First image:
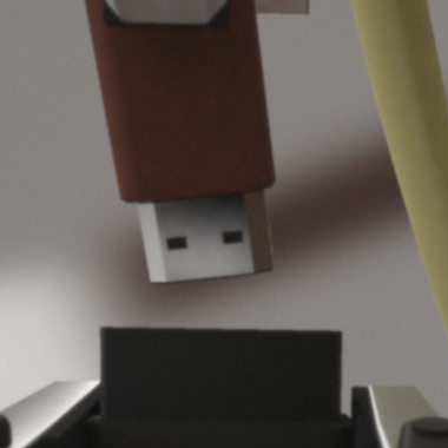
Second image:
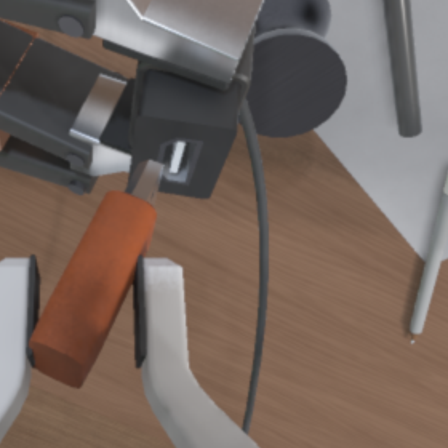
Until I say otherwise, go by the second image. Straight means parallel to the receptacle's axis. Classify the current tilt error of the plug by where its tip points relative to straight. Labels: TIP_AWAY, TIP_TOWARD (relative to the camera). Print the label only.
TIP_AWAY
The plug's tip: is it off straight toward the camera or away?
Away, by 8°.
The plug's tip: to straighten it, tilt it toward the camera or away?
Toward, by 8°.
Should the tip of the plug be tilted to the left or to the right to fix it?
The tip should be tilted to the left.
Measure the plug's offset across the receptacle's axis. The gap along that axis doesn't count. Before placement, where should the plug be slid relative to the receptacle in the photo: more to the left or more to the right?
It should be slid more to the right.
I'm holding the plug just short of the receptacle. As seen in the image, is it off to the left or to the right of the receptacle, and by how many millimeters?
To the left, 4.8 mm
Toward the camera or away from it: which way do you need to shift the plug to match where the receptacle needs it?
Away
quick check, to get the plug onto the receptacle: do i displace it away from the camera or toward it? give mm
away from the camera, 1.6 mm
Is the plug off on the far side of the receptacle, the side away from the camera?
No
